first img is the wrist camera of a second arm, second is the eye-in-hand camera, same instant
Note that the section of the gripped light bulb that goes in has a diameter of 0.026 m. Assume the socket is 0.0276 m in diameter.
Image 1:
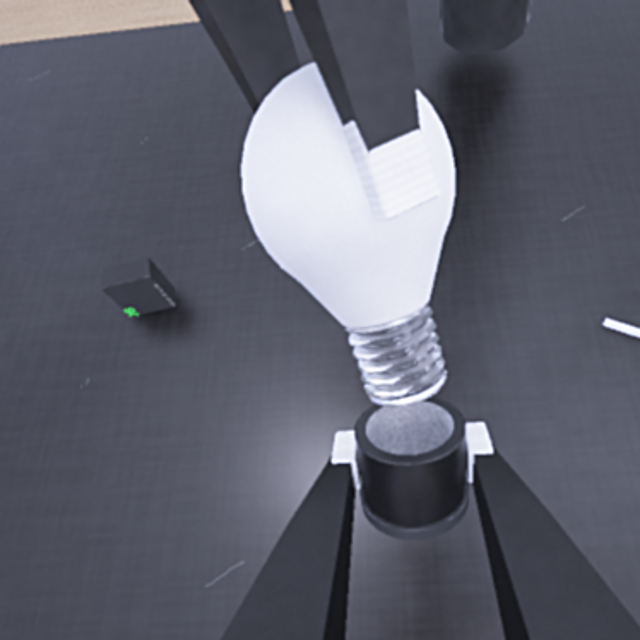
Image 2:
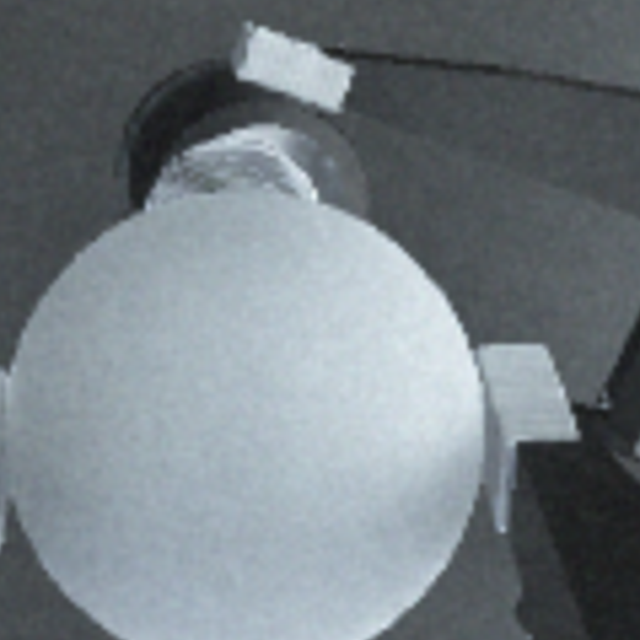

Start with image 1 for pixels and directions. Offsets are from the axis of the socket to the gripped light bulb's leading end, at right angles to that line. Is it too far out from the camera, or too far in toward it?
Too far out from the camera, 6.7 mm.
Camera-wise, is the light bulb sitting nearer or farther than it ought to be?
farther
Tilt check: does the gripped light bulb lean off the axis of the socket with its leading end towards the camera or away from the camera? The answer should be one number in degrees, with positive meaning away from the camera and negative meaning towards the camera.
-5.4
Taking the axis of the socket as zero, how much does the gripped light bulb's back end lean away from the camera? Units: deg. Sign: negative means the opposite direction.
+5.4
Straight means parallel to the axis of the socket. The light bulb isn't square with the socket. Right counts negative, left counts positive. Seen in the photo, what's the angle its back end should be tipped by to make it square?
-10.7°
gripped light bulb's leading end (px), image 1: (407, 386)
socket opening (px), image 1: (409, 425)
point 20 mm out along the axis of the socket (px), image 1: (405, 370)
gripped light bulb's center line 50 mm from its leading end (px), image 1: (359, 220)
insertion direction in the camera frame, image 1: [0.09, 0.81, 0.58]
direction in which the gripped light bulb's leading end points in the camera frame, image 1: [0.27, 0.83, 0.49]
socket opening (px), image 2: (260, 214)
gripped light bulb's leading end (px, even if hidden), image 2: (232, 218)
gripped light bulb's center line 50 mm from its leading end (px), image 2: (240, 394)
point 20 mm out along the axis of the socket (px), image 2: (287, 251)
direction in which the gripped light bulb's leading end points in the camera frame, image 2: [0.02, -0.46, 0.89]
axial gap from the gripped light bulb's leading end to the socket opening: 10.4 mm
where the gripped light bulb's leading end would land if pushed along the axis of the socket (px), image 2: (220, 200)
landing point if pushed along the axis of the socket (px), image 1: (409, 412)
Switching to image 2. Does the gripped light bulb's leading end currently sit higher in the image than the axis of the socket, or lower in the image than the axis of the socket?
higher
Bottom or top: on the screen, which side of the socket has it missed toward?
top
